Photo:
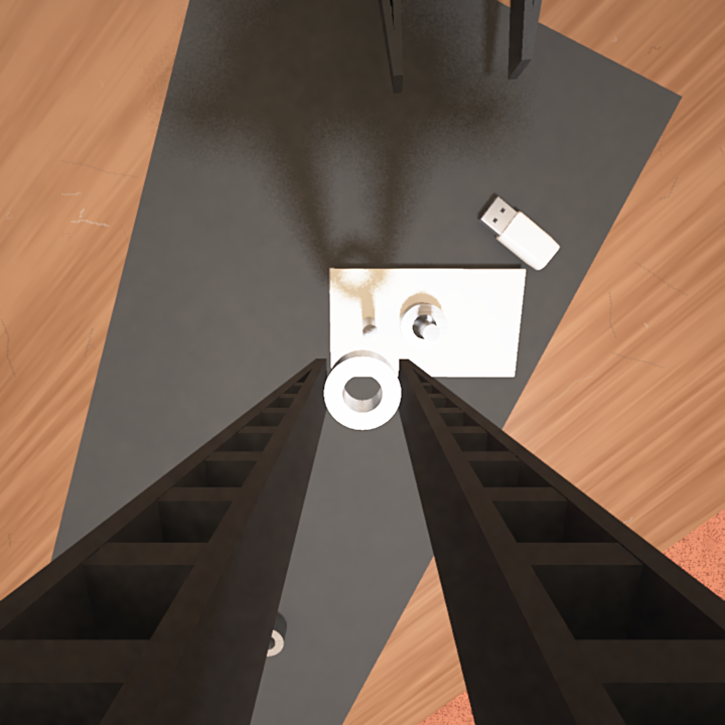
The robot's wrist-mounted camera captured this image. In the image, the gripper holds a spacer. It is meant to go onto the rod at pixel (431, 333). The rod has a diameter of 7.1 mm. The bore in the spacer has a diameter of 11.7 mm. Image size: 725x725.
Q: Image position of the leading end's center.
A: (362, 382)
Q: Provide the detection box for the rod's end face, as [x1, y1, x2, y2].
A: [423, 324, 440, 341]
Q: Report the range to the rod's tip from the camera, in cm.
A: 15.3 cm
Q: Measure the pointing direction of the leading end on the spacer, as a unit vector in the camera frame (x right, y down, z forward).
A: [0.00, -0.24, 0.97]
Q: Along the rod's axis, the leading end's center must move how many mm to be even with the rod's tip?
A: Can't tell exactly when looking along the axis: roughly 32 to 48 mm. A side view would settle it.
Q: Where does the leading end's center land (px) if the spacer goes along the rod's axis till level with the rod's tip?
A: (362, 354)
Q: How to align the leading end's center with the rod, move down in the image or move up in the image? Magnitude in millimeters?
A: Up, 9.0 mm
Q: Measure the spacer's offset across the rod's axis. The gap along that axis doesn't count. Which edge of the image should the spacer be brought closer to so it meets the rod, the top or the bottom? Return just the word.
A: top
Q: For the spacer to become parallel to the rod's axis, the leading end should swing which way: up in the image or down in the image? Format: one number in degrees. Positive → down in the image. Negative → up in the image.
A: 0
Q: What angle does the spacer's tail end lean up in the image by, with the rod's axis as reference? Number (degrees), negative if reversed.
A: 0
